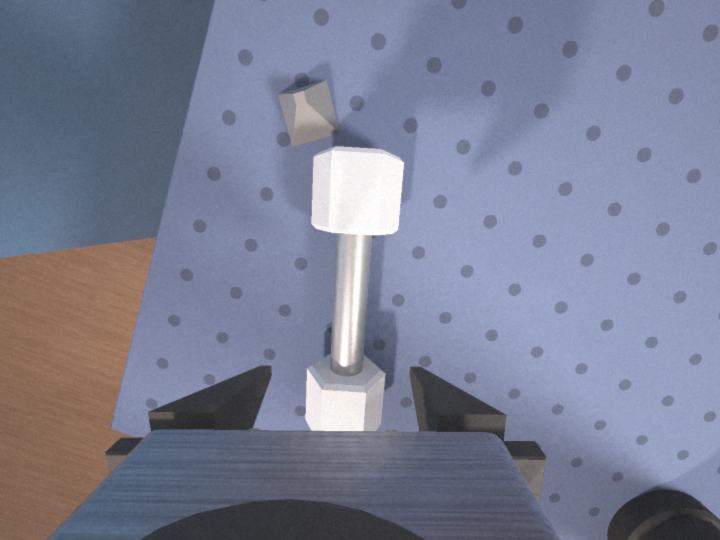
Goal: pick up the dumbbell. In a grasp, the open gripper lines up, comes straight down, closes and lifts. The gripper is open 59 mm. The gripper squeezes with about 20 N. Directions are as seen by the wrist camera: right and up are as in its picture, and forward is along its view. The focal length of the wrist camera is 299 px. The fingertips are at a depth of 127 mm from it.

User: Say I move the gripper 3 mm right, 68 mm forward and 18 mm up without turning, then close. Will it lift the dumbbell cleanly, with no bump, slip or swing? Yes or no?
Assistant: No

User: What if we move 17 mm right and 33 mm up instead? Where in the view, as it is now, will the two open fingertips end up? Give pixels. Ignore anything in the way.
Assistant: [310, 294] and [449, 294]
